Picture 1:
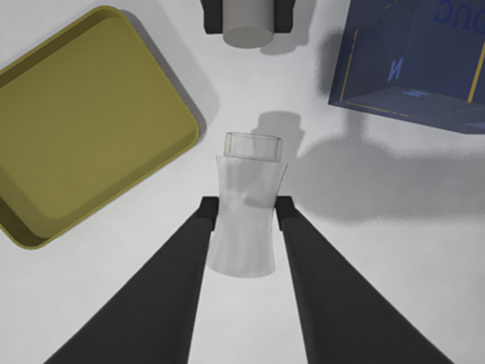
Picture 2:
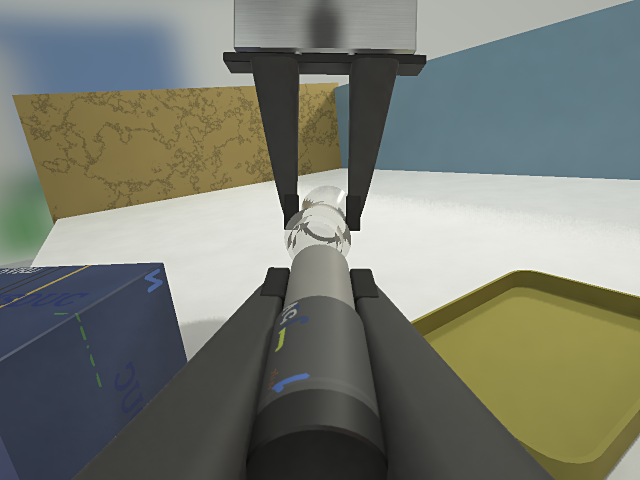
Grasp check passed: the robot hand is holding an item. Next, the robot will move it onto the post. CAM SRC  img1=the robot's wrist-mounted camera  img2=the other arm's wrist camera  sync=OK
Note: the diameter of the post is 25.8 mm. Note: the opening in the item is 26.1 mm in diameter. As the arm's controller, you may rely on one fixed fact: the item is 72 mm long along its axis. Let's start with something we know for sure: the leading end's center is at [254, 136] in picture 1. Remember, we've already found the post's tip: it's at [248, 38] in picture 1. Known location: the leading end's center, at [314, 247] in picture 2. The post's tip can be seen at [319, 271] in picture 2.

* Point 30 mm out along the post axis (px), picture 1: [248, 98]
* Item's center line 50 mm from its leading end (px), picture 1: [244, 224]
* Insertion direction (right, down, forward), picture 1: [-0.01, -1.00, -0.07]
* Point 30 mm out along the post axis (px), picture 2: [320, 245]
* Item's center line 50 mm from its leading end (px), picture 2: [324, 221]
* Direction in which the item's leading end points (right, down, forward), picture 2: [-0.13, 0.34, -0.93]
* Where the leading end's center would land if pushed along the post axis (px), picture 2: [312, 288]
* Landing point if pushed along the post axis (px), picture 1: [254, 45]
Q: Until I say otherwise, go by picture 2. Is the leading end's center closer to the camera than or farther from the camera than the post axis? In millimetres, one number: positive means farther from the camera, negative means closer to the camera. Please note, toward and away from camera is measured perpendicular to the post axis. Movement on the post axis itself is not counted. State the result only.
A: 9.1
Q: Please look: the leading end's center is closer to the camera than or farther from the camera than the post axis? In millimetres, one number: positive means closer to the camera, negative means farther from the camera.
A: -9.1
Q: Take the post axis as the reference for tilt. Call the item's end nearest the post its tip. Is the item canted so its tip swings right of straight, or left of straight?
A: Left
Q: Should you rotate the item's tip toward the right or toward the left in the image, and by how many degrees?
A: Toward the right, 7°
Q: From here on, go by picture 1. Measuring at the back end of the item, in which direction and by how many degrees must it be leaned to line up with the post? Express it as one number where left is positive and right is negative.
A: -7°
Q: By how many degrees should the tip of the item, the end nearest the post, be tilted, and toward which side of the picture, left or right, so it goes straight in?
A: 7° to the left
